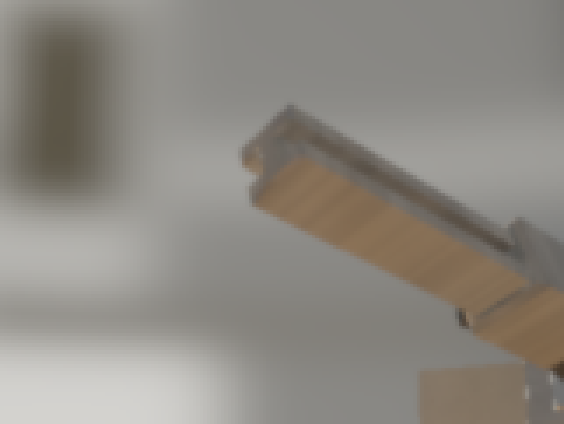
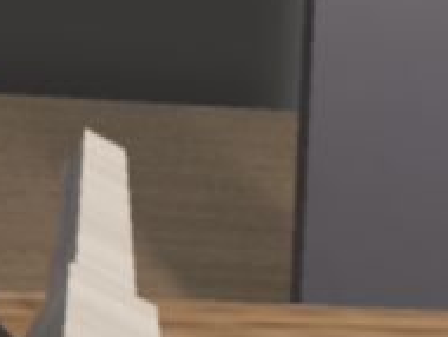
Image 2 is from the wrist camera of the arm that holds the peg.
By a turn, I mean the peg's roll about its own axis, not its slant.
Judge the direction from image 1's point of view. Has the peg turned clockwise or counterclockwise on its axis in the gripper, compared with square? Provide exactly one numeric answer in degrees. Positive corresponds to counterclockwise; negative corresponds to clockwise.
26
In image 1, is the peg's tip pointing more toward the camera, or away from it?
Toward
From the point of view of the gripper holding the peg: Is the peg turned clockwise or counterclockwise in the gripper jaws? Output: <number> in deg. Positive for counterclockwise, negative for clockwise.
-26
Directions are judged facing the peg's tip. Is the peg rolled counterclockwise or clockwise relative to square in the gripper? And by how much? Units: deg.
Counterclockwise, 26 degrees
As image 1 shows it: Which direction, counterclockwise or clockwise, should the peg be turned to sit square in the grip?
Clockwise
